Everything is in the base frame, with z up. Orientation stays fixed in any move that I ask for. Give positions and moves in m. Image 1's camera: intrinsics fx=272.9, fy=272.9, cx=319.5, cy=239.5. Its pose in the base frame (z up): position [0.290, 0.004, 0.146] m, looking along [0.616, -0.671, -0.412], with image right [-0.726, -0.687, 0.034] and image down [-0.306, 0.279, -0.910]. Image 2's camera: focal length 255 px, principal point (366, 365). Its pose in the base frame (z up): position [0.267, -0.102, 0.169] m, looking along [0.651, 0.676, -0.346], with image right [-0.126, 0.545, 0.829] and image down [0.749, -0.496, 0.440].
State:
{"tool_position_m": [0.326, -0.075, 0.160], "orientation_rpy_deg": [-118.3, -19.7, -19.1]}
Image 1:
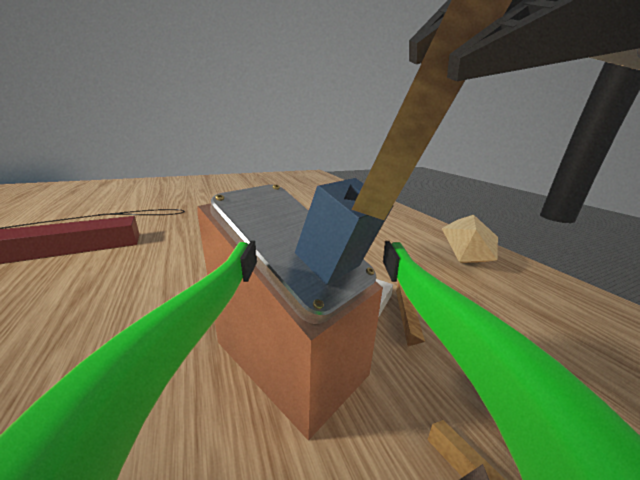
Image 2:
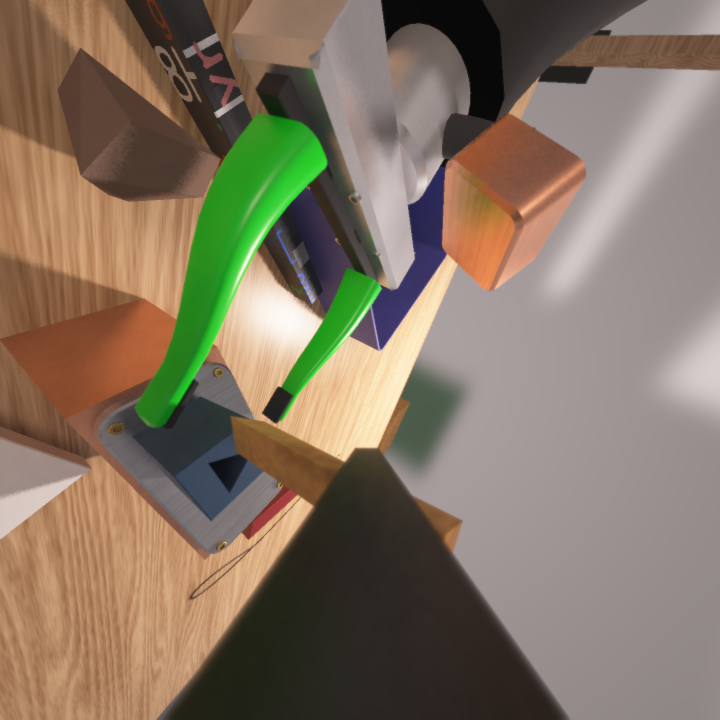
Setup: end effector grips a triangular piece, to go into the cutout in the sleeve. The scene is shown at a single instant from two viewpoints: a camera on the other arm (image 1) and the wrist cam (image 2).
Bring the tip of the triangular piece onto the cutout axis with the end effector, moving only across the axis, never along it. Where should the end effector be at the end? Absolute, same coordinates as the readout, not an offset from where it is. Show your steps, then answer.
Now at [0.326, -0.075, 0.160]
Move by [0.010, -0.009, 0.004]
x: 0.326 + 0.010 = 0.336
y: -0.075 - 0.009 = -0.084
z: 0.160 + 0.004 = 0.164
Final answer: [0.336, -0.084, 0.164]
